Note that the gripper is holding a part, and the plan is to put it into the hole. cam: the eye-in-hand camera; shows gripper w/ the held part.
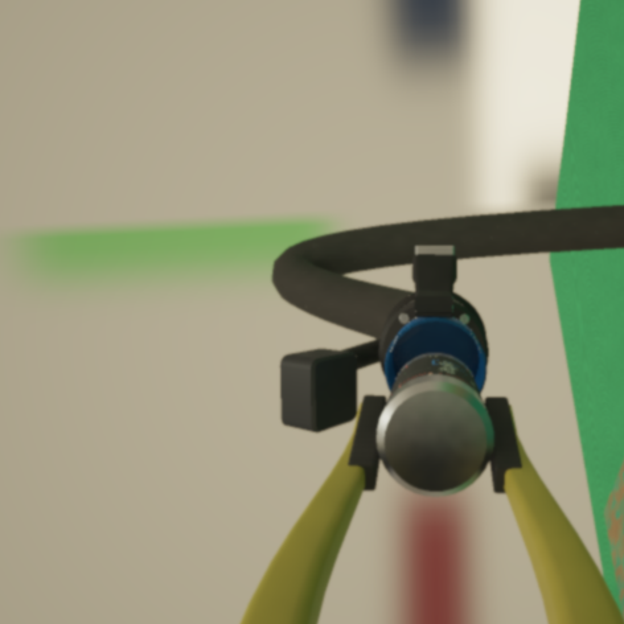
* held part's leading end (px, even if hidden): (435, 393)
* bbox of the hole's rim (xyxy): [388, 321, 483, 416]
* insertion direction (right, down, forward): [0.02, -0.05, 1.00]
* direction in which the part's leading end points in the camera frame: [0.02, -0.05, 1.00]
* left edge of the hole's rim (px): (387, 369)
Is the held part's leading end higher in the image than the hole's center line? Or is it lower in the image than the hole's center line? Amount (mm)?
lower, 4 mm
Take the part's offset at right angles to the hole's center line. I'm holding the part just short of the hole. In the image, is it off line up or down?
down
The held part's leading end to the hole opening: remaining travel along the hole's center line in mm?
Can't tell exactly from nearly end-on: probably 19 to 45 mm. A look from the side would settle it.
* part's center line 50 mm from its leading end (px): (435, 427)
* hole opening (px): (435, 369)
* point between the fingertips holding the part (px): (435, 407)
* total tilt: 0°
